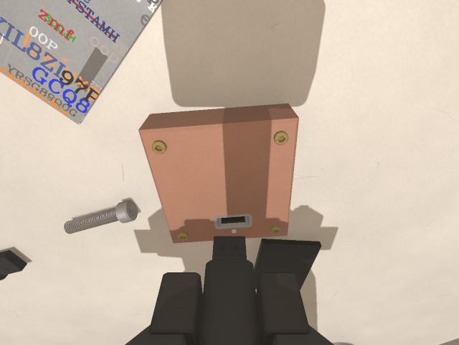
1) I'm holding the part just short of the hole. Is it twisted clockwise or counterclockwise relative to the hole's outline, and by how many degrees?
Clockwise, 4 degrees.
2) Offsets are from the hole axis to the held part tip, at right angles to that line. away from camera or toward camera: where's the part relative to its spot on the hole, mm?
away from camera, 4 mm
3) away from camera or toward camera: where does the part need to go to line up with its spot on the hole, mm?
toward camera, 4 mm
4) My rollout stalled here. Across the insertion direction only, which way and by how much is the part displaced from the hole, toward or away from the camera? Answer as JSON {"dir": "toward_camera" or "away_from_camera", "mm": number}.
{"dir": "away_from_camera", "mm": 4}
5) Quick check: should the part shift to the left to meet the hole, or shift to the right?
It should shift to the right.
